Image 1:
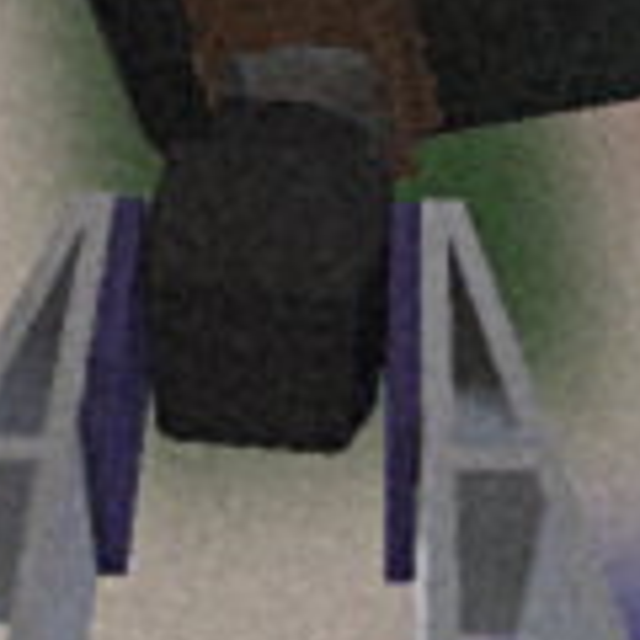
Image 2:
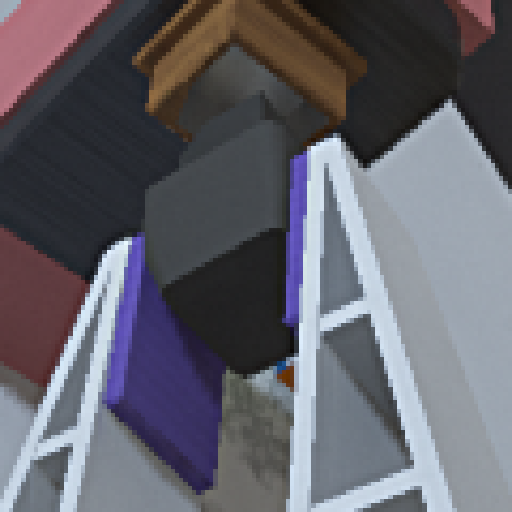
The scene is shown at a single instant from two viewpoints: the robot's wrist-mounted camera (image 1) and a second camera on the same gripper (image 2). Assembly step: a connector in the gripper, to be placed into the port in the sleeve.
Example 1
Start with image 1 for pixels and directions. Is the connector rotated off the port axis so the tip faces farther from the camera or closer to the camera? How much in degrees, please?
Farther, 1°
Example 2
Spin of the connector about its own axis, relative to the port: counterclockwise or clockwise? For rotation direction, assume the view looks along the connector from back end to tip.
Clockwise
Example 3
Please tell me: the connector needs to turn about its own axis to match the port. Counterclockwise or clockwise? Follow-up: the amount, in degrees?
Counterclockwise, 15°
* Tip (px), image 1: x=296, y=172
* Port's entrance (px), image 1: x=308, y=117
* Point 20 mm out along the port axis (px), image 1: x=299, y=255
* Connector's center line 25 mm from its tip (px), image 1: x=254, y=356
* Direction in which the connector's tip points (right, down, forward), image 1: [0.09, -0.66, 0.75]
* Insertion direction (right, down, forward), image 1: [0.00, -0.68, 0.73]
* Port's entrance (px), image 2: x=246, y=116
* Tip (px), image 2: x=250, y=161
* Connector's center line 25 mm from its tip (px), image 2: x=259, y=295
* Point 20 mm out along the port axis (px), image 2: x=237, y=216
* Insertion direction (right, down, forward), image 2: [0.00, -0.68, 0.73]
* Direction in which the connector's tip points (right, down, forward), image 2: [-0.09, -0.66, 0.74]
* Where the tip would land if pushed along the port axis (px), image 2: x=253, y=117
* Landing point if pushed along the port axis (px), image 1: x=300, y=112
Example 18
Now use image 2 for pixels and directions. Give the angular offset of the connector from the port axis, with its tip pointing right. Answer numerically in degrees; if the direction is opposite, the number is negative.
-5
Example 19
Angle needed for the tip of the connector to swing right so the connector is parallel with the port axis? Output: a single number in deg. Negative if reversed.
+5
